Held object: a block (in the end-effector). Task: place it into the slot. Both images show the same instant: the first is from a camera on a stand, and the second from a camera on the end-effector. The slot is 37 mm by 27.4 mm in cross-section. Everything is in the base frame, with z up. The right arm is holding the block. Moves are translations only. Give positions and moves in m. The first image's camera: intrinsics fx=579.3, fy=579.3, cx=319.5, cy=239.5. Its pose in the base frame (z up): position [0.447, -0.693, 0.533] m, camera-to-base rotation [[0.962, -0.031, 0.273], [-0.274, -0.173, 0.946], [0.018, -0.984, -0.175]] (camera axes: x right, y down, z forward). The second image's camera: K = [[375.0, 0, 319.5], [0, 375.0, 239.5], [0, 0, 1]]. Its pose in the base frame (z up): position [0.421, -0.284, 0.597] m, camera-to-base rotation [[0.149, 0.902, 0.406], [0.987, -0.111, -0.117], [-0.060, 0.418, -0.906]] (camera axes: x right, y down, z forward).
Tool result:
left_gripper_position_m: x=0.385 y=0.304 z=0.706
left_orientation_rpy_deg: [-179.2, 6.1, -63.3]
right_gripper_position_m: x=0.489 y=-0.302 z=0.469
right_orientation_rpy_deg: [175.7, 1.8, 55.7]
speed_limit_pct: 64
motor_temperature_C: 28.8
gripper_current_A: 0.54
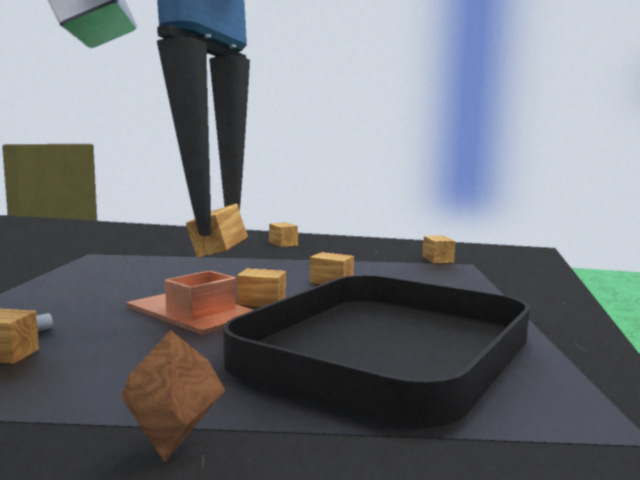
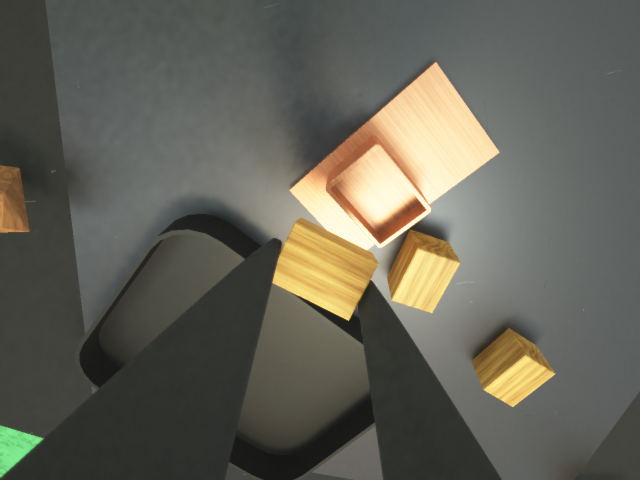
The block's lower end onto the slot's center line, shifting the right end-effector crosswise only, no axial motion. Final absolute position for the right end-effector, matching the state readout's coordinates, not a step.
x=0.475 y=-0.276 z=0.469
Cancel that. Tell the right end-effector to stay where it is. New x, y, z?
x=0.489 y=-0.302 z=0.469
